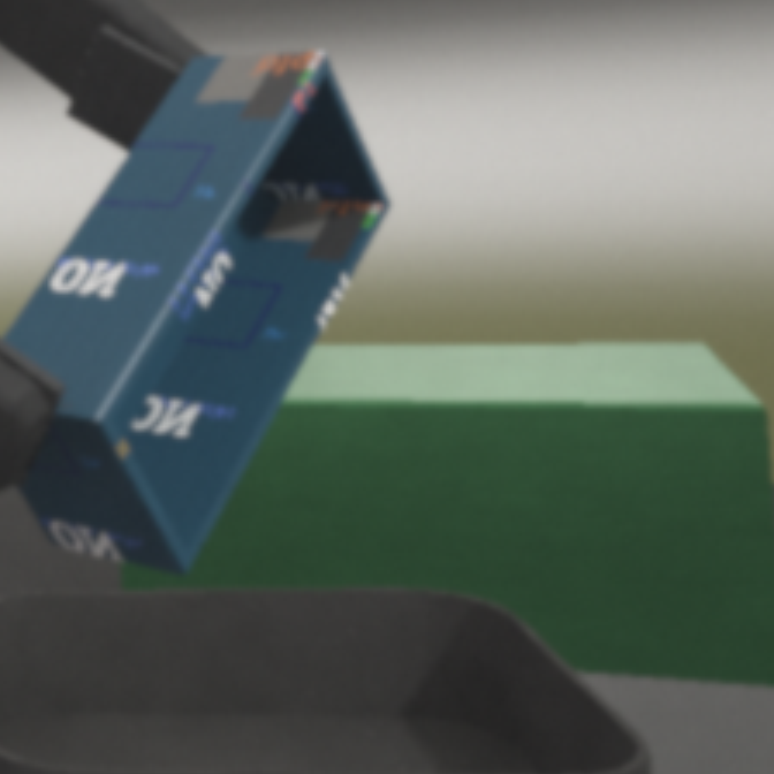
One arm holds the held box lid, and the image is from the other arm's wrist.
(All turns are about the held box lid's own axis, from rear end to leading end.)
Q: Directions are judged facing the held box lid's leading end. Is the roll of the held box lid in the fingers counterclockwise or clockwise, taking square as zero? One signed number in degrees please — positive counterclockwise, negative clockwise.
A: +21.2
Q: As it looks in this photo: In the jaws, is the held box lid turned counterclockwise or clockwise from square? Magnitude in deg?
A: counterclockwise, 21.2°
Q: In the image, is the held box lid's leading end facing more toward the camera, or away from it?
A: toward
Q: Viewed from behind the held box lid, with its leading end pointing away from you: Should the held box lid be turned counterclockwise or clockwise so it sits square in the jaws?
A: counterclockwise
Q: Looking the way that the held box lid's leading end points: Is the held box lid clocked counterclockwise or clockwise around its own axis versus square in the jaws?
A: clockwise
